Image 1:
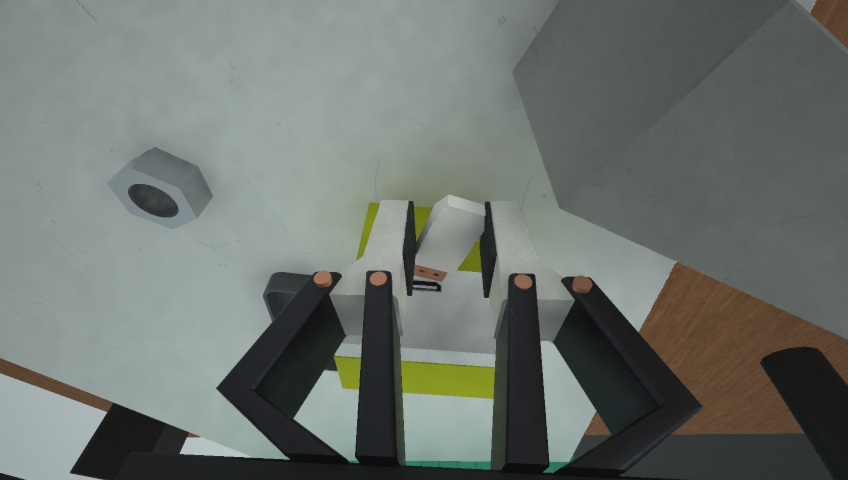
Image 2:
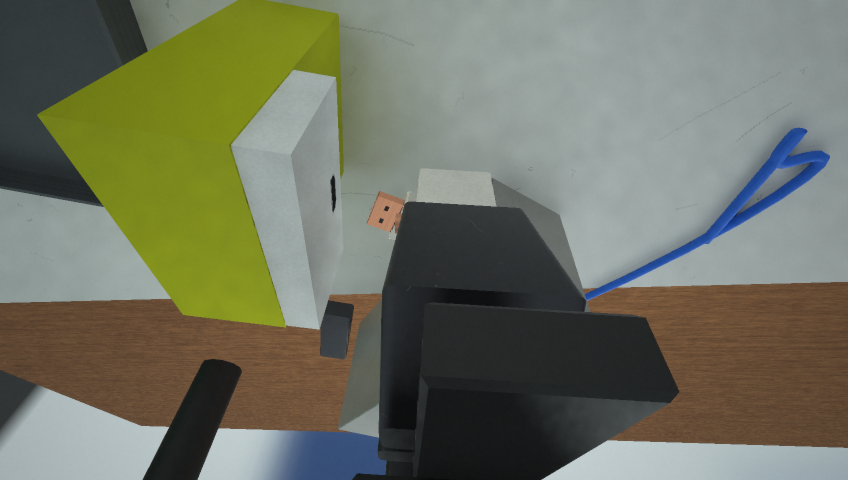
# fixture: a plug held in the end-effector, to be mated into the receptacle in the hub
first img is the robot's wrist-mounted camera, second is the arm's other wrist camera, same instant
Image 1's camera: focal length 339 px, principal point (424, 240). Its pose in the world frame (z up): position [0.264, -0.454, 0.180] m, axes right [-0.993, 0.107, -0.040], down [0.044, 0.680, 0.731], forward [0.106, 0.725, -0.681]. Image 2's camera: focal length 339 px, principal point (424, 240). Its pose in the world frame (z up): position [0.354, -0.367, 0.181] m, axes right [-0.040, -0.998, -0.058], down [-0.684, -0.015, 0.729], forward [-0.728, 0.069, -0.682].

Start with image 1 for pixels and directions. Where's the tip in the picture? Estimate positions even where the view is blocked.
(425, 274)

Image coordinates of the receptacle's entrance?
(424, 285)

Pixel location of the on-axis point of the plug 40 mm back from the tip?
(464, 208)

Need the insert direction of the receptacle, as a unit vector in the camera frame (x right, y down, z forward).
[-0.08, 0.68, 0.73]

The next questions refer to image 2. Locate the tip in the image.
(373, 206)

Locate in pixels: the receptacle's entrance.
(333, 193)

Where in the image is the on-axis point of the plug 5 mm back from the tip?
(386, 211)

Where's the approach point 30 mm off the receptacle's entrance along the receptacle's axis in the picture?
(418, 206)

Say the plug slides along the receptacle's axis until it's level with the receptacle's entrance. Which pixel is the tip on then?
(330, 199)

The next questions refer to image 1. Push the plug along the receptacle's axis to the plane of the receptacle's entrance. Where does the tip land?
(423, 293)

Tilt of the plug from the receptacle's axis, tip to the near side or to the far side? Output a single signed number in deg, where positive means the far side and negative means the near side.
0

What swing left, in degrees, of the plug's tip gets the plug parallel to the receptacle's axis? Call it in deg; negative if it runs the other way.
-14

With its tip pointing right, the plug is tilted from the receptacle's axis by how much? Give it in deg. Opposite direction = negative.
-14

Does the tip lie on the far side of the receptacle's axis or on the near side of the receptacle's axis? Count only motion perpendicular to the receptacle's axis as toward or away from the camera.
near side

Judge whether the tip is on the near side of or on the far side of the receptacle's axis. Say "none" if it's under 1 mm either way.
near side

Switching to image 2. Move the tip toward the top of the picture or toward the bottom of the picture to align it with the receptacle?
up
